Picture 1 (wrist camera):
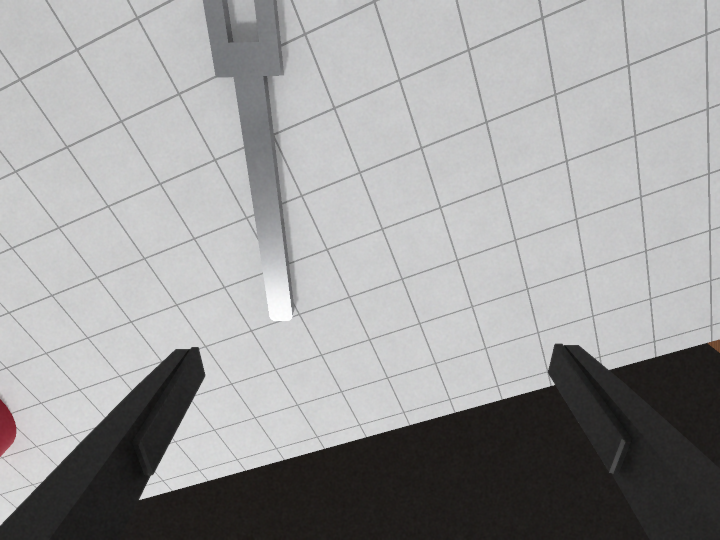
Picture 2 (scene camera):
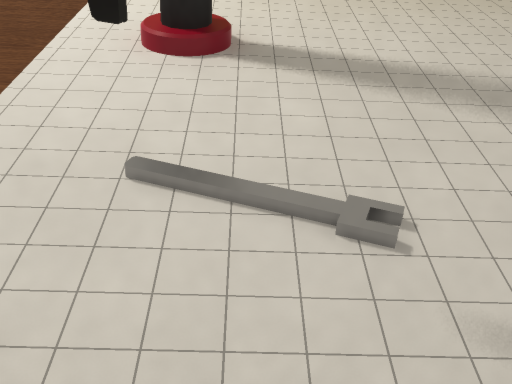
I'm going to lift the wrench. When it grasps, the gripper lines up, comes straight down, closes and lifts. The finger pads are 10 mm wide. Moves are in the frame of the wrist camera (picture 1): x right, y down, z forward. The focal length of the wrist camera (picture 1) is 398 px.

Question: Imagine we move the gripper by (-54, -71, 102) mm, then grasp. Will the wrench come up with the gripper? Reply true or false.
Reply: true

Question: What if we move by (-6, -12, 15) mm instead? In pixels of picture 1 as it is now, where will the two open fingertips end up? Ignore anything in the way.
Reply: (201, 312) and (507, 308)

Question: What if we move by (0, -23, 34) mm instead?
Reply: (240, 274) and (504, 271)
